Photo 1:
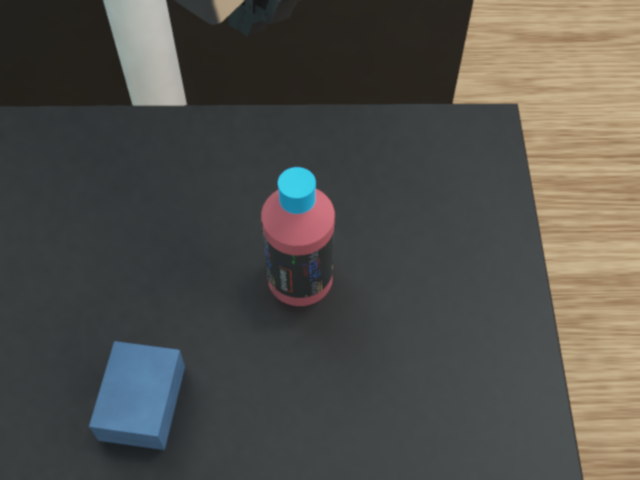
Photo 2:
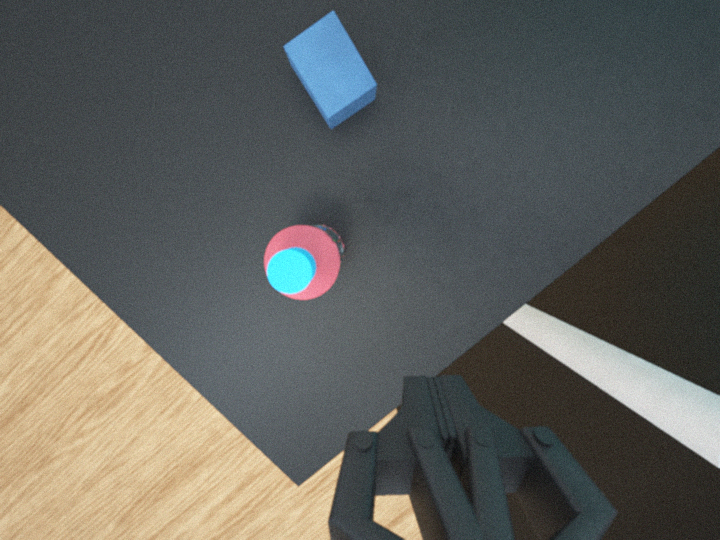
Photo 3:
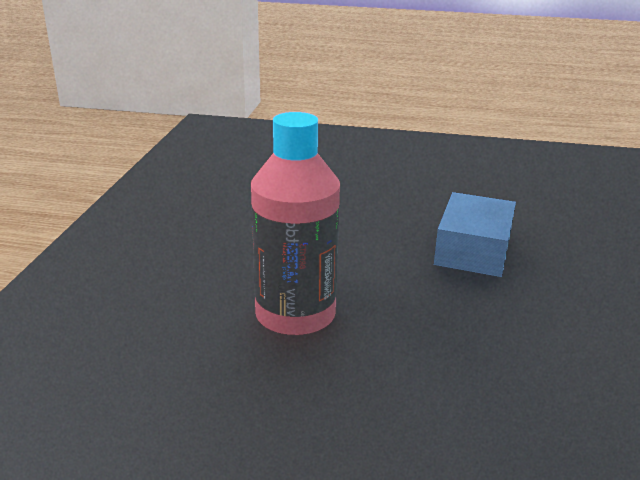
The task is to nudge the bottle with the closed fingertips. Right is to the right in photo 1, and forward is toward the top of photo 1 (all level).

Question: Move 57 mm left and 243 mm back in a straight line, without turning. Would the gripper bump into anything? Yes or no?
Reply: No
